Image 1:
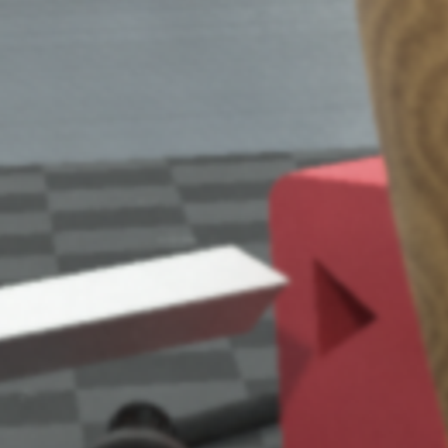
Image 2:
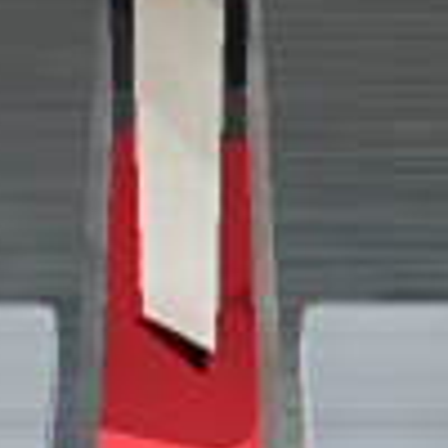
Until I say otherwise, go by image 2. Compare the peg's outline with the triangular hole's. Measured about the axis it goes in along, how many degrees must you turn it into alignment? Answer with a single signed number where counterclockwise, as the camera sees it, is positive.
-12.4 degrees
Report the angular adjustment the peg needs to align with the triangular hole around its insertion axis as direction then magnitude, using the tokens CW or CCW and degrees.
CW 12.4
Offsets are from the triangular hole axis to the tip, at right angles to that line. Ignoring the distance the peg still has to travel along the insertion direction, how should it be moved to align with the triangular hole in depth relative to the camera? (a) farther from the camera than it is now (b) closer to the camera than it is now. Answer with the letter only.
a
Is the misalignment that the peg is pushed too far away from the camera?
No
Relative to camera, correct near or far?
Far
